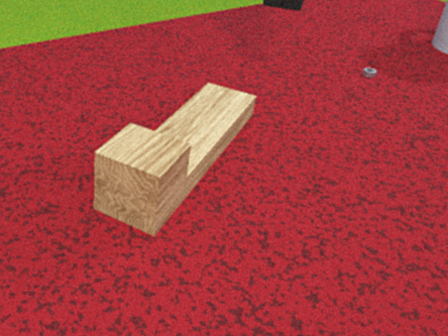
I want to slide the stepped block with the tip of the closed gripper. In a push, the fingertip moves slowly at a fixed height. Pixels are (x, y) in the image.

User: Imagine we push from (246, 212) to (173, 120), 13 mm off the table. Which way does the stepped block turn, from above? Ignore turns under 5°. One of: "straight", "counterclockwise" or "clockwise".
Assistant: counterclockwise
